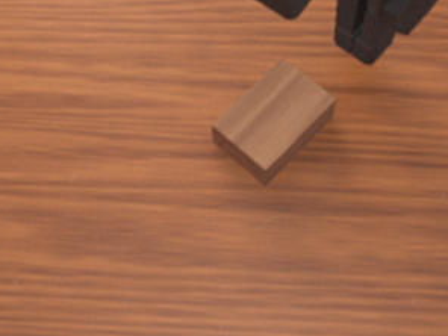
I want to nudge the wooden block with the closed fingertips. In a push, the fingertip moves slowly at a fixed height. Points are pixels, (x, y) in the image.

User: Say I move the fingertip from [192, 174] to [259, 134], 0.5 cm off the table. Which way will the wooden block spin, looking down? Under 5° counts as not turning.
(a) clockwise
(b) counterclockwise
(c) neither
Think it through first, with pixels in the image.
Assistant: In the image, it goes mostly right.
The center of mass is at [274, 121].
The push's line passes through the center of mass.
Pushing right, through the center of mass, slides it with almost no turn.
Answer: c
